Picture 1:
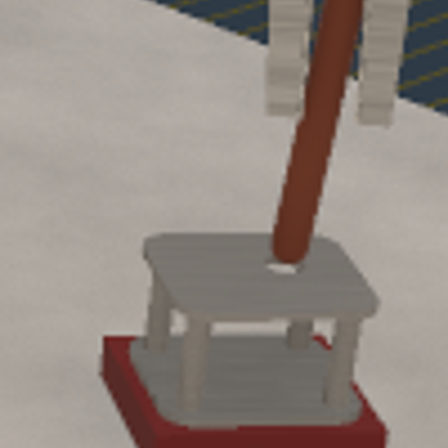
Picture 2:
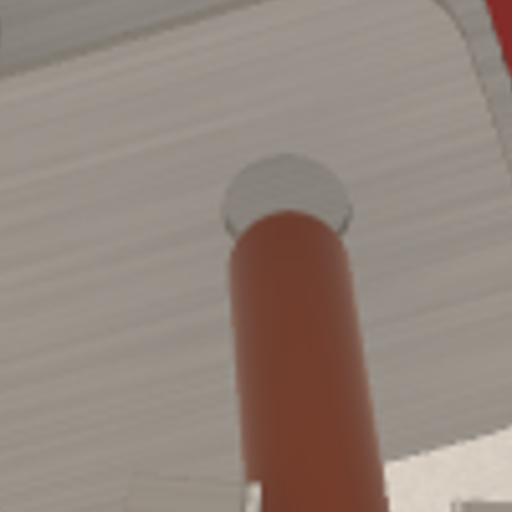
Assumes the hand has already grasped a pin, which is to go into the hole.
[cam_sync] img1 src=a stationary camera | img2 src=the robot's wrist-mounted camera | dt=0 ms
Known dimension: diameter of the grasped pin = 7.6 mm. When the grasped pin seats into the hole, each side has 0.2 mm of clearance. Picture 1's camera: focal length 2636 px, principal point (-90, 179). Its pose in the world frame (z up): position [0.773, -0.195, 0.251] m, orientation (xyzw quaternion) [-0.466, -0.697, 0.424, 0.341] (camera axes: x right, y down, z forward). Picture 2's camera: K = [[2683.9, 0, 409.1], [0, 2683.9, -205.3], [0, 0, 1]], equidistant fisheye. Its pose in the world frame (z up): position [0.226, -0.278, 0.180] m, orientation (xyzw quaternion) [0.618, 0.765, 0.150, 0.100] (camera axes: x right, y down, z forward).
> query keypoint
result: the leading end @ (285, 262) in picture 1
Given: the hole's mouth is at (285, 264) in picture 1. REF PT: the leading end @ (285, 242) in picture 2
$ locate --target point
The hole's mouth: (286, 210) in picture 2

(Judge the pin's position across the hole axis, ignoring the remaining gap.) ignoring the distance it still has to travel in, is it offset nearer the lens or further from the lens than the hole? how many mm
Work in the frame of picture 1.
nearer the lens, 1.6 mm
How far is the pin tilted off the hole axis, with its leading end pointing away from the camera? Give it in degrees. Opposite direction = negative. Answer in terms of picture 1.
-1
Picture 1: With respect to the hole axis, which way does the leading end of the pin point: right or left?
left
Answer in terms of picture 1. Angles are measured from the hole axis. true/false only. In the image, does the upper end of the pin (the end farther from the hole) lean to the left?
false
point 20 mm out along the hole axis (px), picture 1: (299, 170)
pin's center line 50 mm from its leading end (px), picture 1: (340, 22)
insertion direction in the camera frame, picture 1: [-0.08, 0.91, 0.41]
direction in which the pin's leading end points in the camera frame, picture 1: [-0.15, 0.91, 0.39]
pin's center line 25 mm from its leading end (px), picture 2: (311, 462)
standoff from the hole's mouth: 1.1 mm
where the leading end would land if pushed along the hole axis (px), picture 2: (286, 232)
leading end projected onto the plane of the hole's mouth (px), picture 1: (285, 267)
